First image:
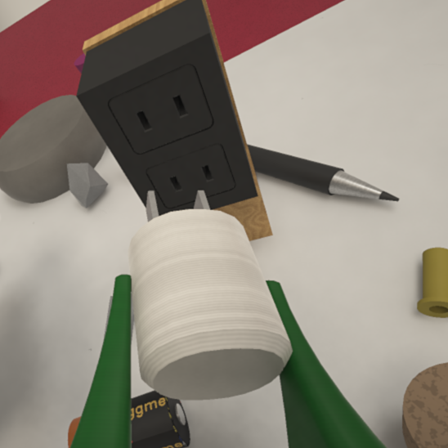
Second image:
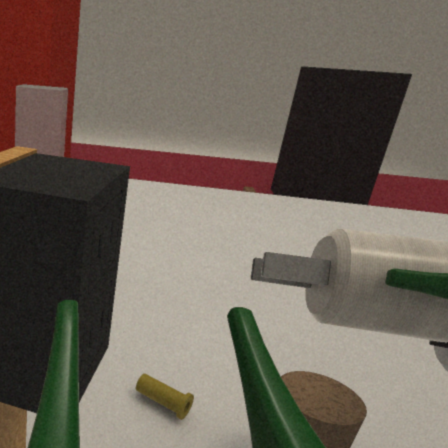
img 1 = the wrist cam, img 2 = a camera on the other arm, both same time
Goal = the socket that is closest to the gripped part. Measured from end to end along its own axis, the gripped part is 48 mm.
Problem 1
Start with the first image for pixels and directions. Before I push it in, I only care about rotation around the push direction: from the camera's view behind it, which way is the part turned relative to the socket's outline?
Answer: Clockwise

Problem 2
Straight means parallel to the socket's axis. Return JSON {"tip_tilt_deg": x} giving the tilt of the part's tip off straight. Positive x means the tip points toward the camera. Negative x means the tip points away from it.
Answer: {"tip_tilt_deg": -3}

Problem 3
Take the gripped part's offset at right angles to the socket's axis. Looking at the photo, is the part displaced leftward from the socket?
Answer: No

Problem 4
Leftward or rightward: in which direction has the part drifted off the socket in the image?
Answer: Rightward

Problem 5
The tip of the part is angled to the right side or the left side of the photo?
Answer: It is angled to the left side.

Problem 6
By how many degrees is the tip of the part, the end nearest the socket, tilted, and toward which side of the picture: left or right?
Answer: 7° to the left
